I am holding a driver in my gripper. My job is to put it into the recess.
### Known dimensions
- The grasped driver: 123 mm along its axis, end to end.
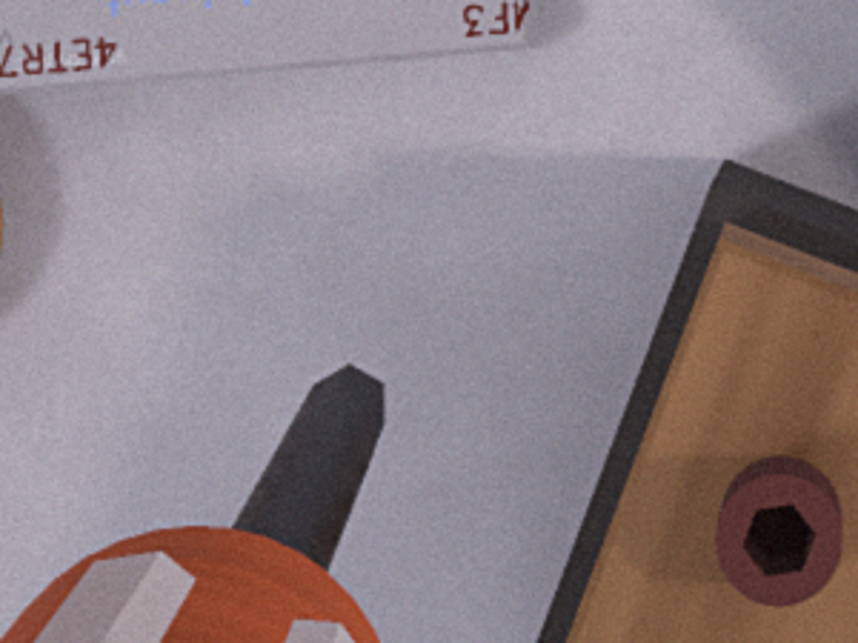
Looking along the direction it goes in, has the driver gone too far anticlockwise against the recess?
Yes
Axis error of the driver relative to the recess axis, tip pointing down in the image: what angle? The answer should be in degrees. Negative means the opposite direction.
-2
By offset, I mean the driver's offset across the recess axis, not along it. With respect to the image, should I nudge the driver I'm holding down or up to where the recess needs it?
down
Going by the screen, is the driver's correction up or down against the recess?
The correction is down on the screen.
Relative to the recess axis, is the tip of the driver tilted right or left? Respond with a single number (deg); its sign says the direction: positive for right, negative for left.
-6
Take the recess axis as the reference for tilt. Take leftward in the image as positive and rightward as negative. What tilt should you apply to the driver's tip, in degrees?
-6°
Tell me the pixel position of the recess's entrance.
[779, 540]
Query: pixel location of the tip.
[349, 404]
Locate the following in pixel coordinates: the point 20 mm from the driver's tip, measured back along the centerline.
[313, 479]
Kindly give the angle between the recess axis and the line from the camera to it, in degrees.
12
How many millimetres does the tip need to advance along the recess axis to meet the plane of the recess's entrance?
Unclear from nearly end-on: roughly 22 to 41 mm. A side view would help.
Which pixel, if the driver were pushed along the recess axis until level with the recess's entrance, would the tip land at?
[425, 335]
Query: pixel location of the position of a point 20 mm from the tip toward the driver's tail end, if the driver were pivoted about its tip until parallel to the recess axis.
[276, 469]
